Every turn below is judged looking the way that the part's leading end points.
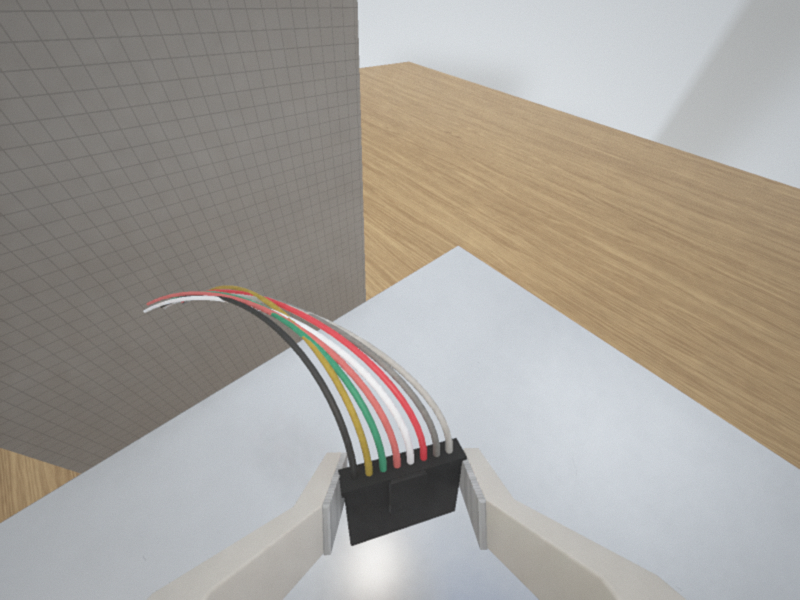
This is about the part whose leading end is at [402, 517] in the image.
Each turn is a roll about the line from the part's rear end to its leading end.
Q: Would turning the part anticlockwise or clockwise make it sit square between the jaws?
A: clockwise

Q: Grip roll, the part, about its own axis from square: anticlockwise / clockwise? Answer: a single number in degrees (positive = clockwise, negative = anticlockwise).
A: -15.9
